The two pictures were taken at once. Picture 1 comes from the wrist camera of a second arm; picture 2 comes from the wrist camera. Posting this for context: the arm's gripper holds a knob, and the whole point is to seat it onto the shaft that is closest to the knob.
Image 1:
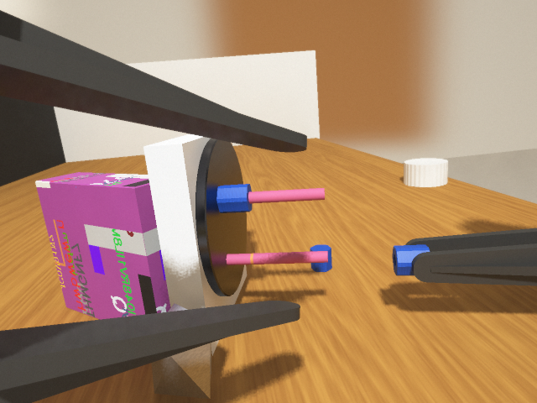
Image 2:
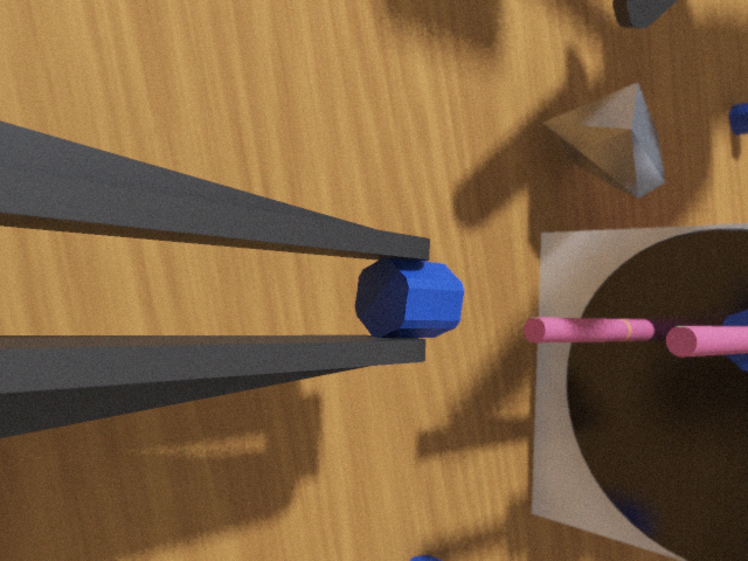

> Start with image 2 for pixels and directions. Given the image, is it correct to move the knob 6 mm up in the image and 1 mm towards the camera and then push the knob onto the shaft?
No. That move goes the wrong way. Shift the knob 6 mm down in the image and 1 mm towards the camera. Then push it straight on.
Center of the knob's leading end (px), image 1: (394, 260)
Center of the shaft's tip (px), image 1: (327, 256)
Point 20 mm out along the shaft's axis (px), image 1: (365, 255)
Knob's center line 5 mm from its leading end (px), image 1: (404, 260)
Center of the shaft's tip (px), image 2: (534, 330)
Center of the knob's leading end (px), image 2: (437, 300)
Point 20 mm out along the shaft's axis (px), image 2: (481, 329)
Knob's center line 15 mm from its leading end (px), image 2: (383, 297)
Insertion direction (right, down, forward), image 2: [0.74, 0.06, 0.67]
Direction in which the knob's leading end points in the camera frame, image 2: [0.74, 0.06, 0.67]
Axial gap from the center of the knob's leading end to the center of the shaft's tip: 34 mm
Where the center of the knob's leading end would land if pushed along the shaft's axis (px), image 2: (532, 304)
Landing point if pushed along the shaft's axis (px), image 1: (327, 262)
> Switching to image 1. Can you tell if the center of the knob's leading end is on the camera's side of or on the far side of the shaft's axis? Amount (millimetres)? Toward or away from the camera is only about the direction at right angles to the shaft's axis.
Camera's side, 5 mm
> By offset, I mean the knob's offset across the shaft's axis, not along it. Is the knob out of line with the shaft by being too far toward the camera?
Yes
